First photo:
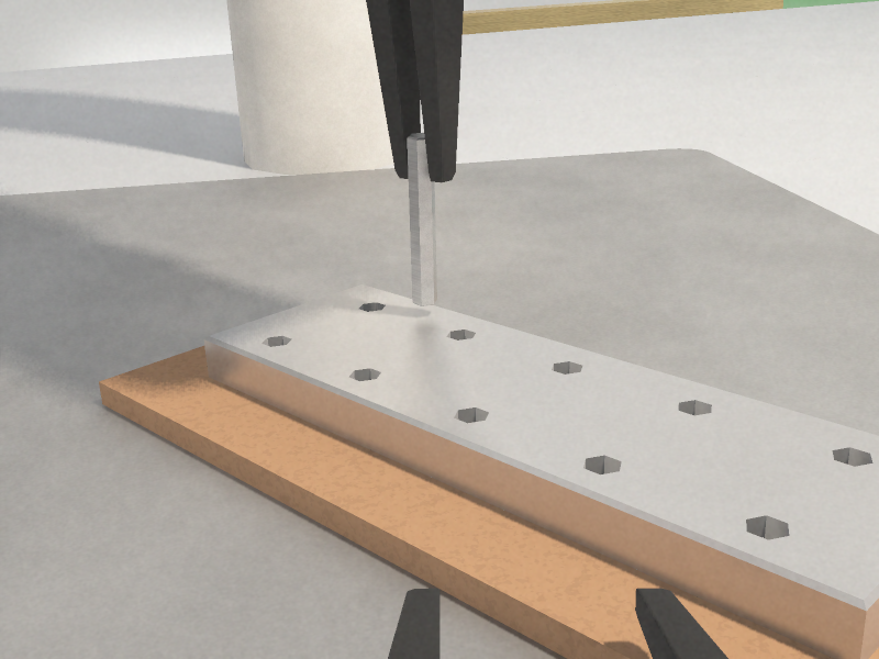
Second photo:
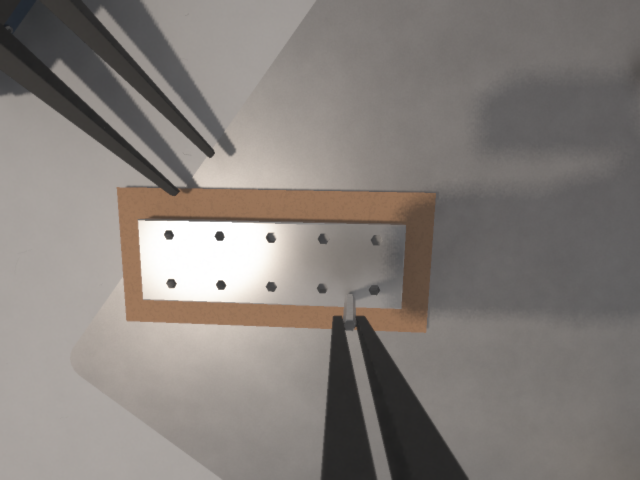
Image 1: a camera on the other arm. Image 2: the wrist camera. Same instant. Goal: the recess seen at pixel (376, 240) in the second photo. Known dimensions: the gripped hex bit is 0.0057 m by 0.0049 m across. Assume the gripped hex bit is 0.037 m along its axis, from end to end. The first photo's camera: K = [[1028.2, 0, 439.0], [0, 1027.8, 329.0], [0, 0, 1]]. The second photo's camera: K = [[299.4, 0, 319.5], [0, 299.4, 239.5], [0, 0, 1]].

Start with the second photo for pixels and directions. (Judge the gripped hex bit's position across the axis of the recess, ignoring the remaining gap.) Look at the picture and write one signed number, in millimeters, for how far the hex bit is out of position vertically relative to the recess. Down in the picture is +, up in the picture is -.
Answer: +30.7 mm

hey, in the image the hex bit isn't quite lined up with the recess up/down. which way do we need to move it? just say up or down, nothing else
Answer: up

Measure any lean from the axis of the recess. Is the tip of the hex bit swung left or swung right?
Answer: It's swung right.

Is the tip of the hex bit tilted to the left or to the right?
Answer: The tip is tilted to the right.

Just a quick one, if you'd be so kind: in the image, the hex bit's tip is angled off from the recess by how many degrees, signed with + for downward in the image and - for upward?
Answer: +2°

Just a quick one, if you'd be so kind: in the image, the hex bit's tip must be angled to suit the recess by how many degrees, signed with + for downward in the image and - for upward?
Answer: -2°
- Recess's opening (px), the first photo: (276, 341)
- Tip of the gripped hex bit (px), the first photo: (424, 302)
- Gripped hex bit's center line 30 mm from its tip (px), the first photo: (421, 168)
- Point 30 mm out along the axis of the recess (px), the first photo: (262, 200)
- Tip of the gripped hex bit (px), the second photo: (349, 298)
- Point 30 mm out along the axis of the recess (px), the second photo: (386, 249)
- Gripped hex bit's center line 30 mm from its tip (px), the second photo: (349, 319)
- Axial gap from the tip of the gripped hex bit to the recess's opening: 2.9 mm
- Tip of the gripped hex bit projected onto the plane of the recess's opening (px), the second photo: (349, 296)
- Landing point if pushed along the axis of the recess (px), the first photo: (425, 314)
